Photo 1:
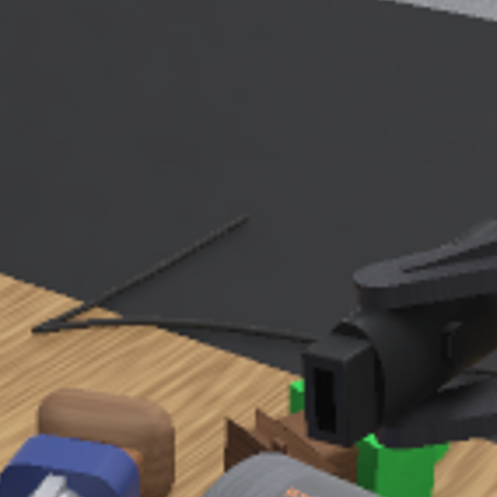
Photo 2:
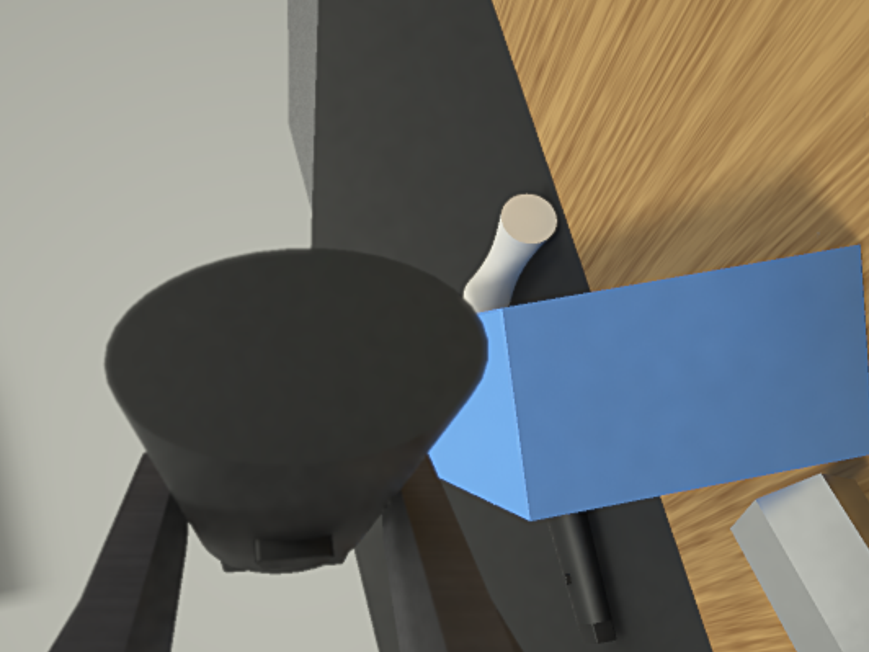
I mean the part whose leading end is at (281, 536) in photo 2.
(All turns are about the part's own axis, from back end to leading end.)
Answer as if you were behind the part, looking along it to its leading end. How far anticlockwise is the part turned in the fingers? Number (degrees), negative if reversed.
4
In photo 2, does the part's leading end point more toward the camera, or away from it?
away
